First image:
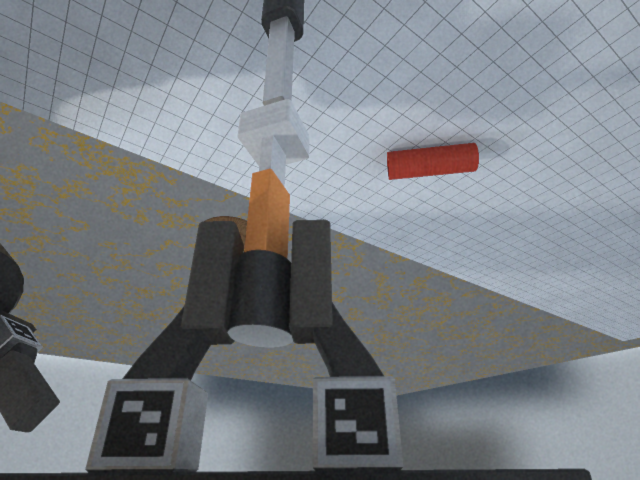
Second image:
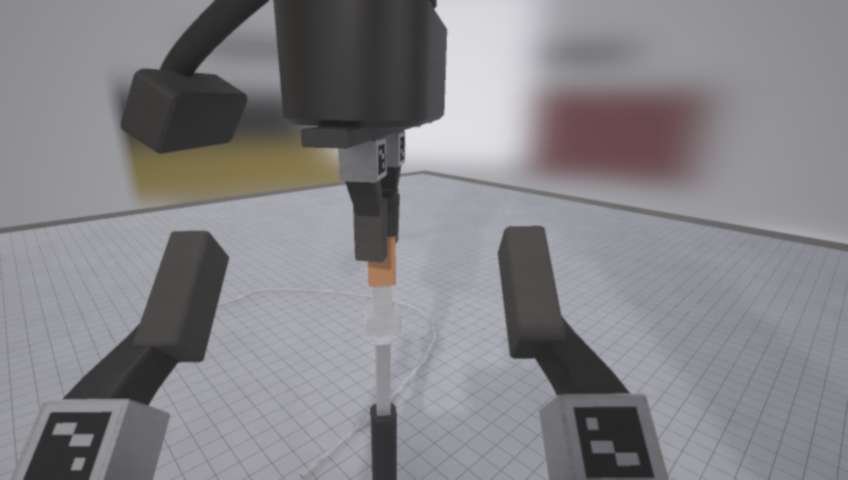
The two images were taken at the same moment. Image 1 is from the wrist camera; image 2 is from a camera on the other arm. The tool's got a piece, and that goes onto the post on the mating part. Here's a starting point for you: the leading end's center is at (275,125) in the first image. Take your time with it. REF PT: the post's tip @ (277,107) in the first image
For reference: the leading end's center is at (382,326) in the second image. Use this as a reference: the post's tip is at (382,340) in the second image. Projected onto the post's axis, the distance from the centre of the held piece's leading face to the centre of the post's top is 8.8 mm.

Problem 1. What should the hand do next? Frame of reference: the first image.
It's lined up and straight, so push it straight on.
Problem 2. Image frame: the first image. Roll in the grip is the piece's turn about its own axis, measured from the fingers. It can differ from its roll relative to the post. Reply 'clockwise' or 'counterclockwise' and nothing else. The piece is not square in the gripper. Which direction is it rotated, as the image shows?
counterclockwise
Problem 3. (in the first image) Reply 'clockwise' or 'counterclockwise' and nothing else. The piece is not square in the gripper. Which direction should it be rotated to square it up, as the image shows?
clockwise
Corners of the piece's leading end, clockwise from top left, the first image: (238,113), (289,97), (310,137), (263,149)
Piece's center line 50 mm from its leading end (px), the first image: (266,255)
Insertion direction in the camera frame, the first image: [-0.01, -0.86, 0.51]
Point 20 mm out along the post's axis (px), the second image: (382,308)
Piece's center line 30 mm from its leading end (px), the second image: (381,275)
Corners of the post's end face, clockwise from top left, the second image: (374,337), (388,336), (390,344), (375,345)
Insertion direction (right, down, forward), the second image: [-0.01, 0.94, 0.33]
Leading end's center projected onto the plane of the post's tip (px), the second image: (382,340)
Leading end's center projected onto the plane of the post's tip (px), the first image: (277,107)
